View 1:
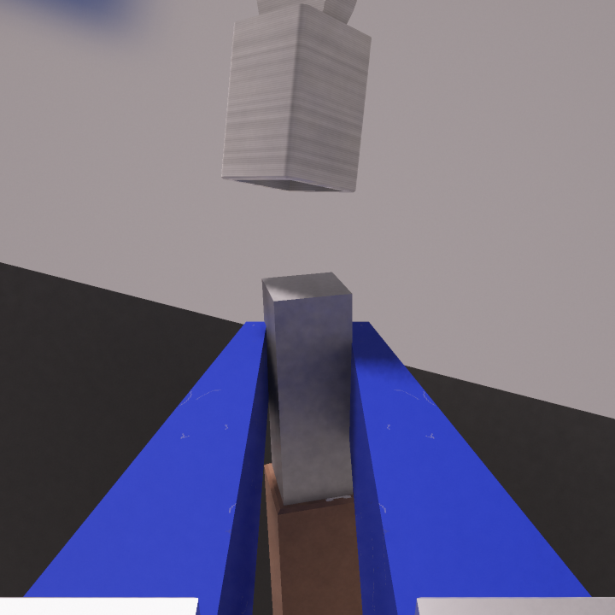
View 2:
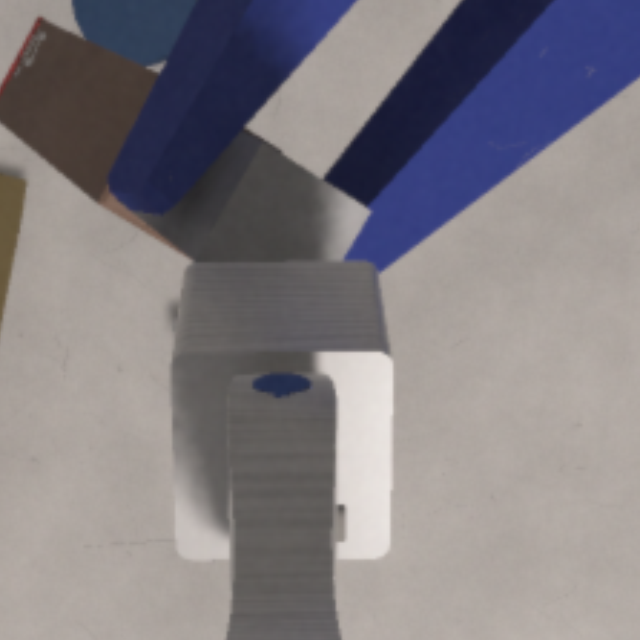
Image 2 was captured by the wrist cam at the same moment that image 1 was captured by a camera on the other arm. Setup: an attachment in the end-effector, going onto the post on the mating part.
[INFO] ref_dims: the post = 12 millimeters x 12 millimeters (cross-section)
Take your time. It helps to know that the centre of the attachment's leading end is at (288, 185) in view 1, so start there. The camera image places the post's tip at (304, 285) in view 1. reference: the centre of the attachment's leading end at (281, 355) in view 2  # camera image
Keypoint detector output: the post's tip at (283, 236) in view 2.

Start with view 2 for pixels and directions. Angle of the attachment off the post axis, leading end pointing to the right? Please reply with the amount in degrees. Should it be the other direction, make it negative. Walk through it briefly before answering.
Leading end at (281, 355)
50 mm back along its center line: (283, 603)
If it were straight, that would be at (491, 529)
The difference has a component of 198.1 px to the left
At about 15.13 px/mm, that's 198.1 / 15.13 = 13.1 mm
Its rear end leans asin(13.1 / 50) = 15° that way, so its leading end points to the right
Answer: +15

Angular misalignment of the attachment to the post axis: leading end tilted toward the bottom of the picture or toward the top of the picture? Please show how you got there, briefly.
Leading end at (281, 355)
50 mm back along its center line: (283, 603)
If it were straight, that would be at (491, 529)
The difference has a component of 65.6 px toward the bottom of the picture
At about 15.12 px/mm, that's 65.6 / 15.12 = 4.3 mm
Its rear end leans asin(4.3 / 50) = 5° that way, so its leading end points toward the top of the picture
Answer: up

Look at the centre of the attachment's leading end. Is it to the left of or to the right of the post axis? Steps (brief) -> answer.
Leading end at (281, 355), post at (283, 236)
Gap along the axis ≈ 14.5 mm
Pushed straight on, it lands at (239, 320)
Its miss has a component of 44.4 px to the left
Scale that way ≈ 10.74 px/mm
Offset = 44.4 / 10.74 = 4.1 mm
Answer: left

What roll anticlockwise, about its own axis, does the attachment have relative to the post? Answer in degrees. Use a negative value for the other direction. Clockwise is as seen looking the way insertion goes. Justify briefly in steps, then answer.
Across its leading end, its midline runs from (185, 356) to (377, 355)
Matched to the post, that would run from (200, 304) to (361, 406)
So it's rolled about 33° anticlockwise
Answer: +33

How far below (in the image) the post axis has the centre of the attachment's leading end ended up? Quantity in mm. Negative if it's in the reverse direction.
+7.4

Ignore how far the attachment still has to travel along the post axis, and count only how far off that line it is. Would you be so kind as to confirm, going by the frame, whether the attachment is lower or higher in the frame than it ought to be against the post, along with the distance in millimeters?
Lower, 7.4 mm
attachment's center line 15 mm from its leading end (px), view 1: (297, 90)
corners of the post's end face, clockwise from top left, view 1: (261, 278), (332, 272), (352, 293), (273, 301)
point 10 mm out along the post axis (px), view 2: (314, 255)
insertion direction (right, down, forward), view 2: [-0.27, -0.38, 0.89]
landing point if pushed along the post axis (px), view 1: (291, 271)
